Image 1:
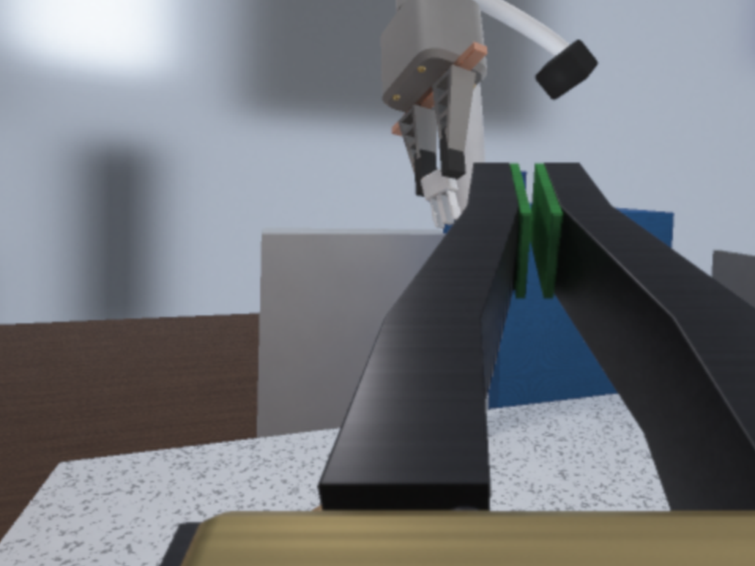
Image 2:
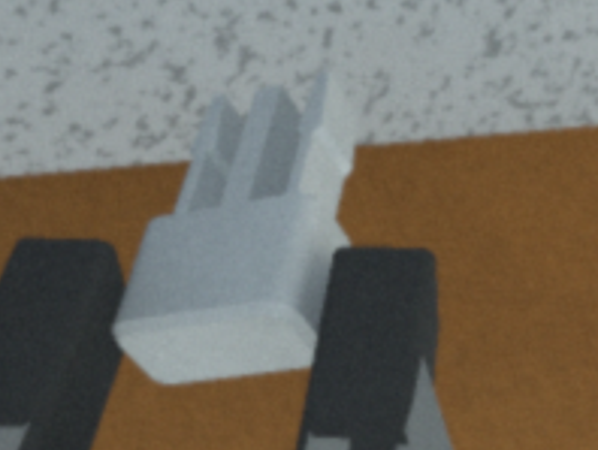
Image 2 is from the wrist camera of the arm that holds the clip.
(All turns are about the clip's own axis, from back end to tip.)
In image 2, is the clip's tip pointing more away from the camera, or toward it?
Away
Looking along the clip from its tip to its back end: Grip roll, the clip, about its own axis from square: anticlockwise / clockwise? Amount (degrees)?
Clockwise, 20°
